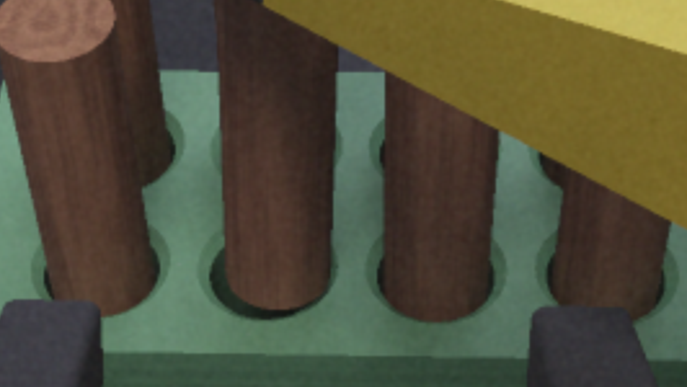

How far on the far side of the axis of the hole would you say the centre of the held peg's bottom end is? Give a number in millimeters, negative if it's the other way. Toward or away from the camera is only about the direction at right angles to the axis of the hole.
-2.0
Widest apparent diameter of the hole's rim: 118 px
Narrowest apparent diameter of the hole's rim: 89 px
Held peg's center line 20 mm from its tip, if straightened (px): (271, 166)
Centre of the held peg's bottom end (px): (278, 269)
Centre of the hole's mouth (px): (267, 266)
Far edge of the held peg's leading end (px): (275, 231)
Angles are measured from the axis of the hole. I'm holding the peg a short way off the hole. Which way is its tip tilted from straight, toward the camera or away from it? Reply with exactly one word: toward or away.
toward
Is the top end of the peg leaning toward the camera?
No
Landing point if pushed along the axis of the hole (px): (278, 277)
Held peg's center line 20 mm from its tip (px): (277, 162)
